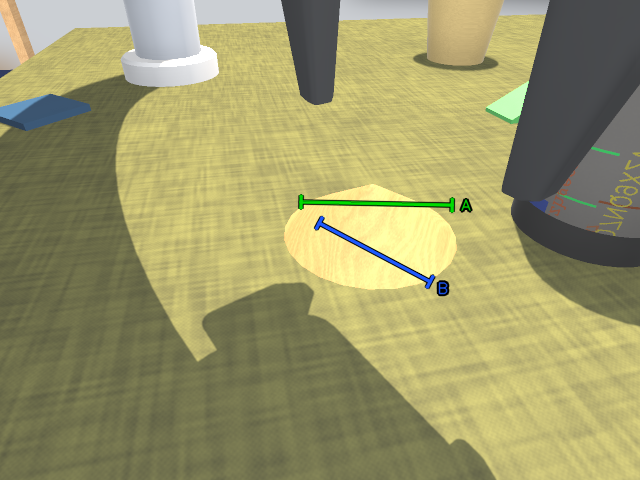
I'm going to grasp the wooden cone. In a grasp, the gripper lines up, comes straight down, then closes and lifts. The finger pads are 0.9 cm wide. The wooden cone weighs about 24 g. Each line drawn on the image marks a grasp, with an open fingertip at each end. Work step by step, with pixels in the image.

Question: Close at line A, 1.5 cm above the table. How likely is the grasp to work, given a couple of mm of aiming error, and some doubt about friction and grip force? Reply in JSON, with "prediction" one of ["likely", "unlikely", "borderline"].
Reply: Open fingertips: [301, 202] and [452, 205]
Way in: clear.
The fingers overlap it by 0.9 cm from their tips.
They meet a corner or a slope.
That's too steep for friction to hold.
Answer: {"prediction": "unlikely"}
